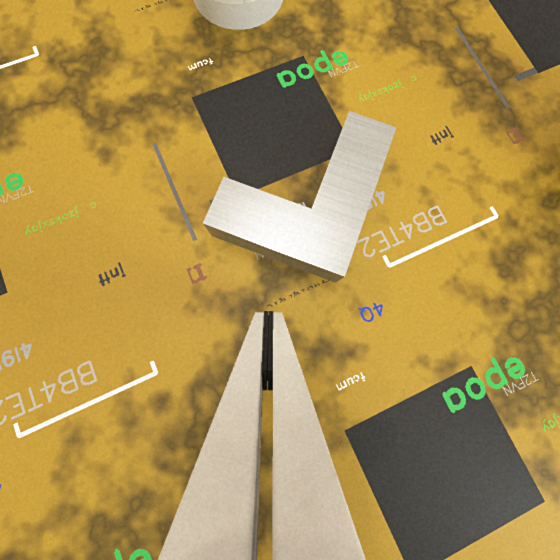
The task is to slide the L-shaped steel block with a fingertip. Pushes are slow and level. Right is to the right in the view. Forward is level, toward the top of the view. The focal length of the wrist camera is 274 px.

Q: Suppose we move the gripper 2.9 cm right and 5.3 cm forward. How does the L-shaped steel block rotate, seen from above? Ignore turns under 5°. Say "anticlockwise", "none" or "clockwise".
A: anticlockwise
